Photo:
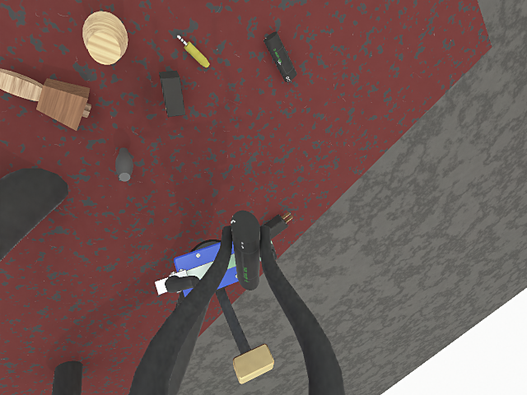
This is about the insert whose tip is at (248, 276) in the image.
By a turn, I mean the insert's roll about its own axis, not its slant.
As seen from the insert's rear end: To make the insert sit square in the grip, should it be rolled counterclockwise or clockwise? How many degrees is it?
20 deg clockwise
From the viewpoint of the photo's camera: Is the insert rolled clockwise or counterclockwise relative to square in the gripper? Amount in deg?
20 deg counterclockwise
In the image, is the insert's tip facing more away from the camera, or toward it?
Away
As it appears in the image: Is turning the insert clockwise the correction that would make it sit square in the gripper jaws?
Yes
